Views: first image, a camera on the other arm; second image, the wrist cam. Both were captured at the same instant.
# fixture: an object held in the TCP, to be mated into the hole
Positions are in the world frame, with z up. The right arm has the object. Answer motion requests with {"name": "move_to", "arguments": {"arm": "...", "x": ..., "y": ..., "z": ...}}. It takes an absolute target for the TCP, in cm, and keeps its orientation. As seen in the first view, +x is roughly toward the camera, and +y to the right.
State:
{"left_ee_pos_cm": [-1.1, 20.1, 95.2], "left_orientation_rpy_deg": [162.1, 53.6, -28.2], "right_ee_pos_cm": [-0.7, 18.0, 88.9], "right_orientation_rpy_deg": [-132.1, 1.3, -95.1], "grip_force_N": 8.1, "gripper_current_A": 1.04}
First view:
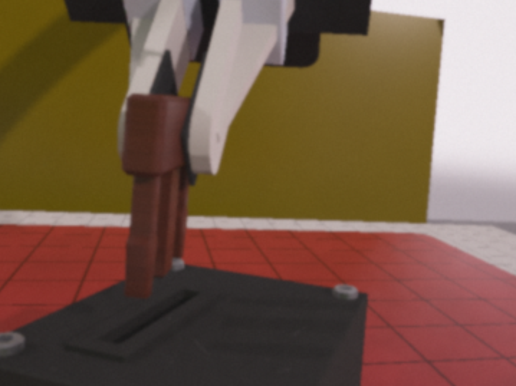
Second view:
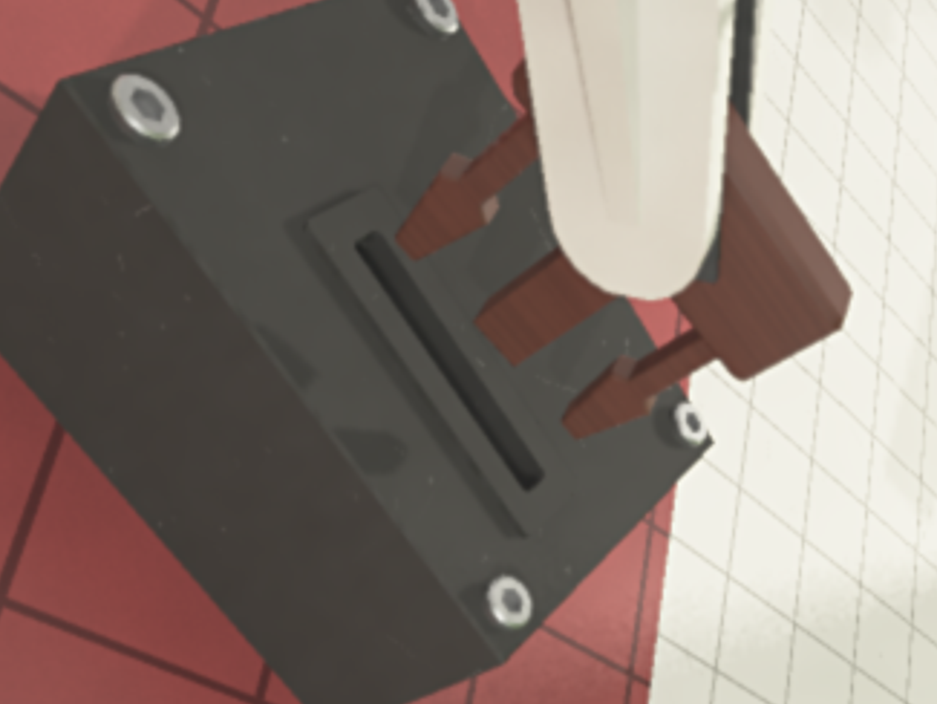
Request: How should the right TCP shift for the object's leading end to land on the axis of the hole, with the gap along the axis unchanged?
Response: {"name": "move_to", "arguments": {"arm": "right", "x": -0.7, "y": 18.0, "z": 88.9}}
